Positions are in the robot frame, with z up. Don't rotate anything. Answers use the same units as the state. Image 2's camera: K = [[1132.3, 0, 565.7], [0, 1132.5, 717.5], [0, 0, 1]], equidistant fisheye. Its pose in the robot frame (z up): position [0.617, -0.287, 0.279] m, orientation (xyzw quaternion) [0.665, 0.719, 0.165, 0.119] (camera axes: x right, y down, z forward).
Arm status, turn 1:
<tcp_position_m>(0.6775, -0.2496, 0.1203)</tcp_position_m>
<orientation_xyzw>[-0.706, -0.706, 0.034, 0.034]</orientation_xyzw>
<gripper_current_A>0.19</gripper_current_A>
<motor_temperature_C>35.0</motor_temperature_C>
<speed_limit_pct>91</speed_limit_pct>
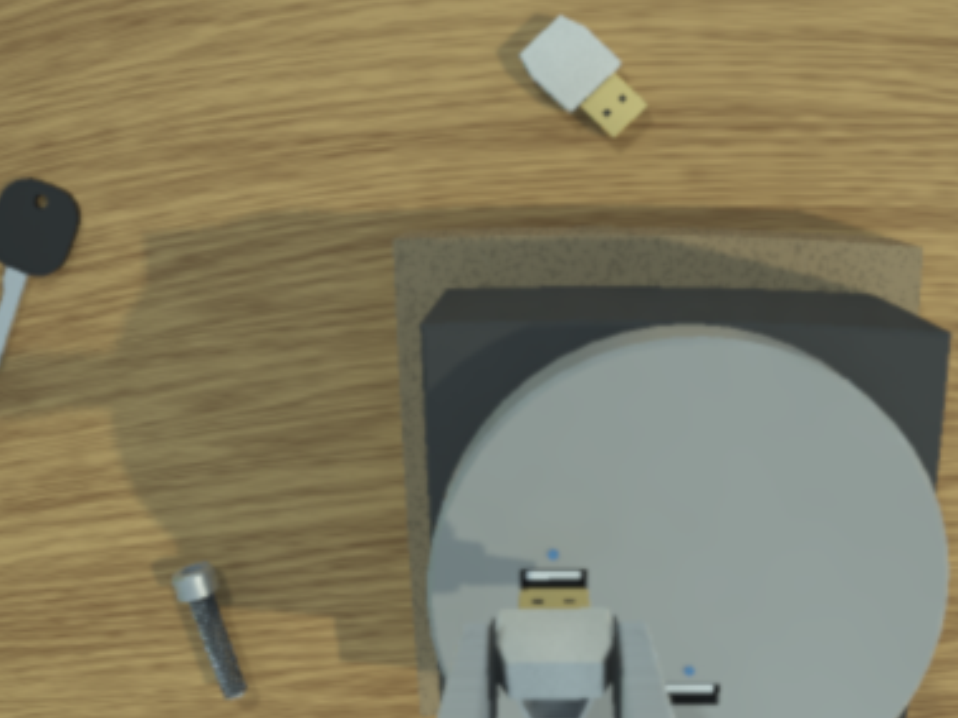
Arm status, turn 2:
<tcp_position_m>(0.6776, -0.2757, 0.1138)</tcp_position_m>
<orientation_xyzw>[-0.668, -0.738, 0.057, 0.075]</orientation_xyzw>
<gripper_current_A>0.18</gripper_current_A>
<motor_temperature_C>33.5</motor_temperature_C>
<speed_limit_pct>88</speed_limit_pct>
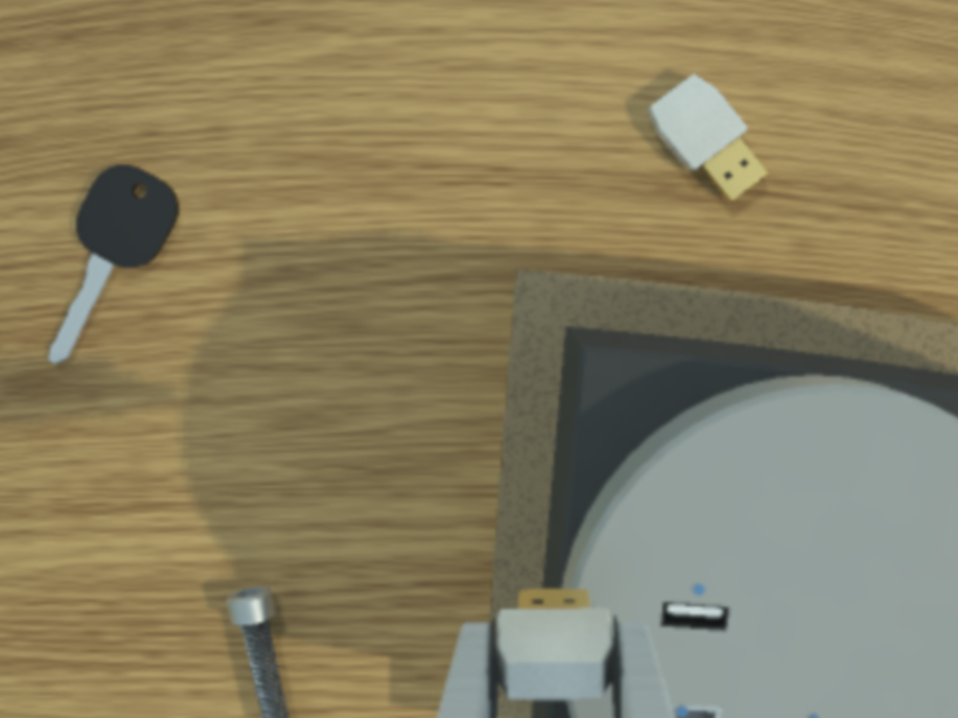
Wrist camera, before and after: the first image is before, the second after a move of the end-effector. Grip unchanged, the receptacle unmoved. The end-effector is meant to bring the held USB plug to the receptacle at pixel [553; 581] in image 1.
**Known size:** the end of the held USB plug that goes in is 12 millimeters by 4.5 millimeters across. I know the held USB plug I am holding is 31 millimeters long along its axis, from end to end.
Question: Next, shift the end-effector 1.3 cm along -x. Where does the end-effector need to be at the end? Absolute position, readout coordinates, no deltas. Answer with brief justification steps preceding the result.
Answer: Now at (0.6776, -0.2757, 0.1138)
Move by (-0.0130, 0.0000, 0.0000)
x: 0.6776 - 0.0130 = 0.6646
y: -0.2757 + 0.0000 = -0.2757
z: 0.1138 + 0.0000 = 0.1138
So: (0.6646, -0.2757, 0.1138)

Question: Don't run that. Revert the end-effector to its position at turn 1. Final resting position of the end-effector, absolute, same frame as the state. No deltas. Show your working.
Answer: Now at (0.6776, -0.2757, 0.1138)
Move by (-0.0001, 0.0261, 0.0065)
x: 0.6776 - 0.0001 = 0.6775
y: -0.2757 + 0.0261 = -0.2496
z: 0.1138 + 0.0065 = 0.1203
So: (0.6775, -0.2496, 0.1203)
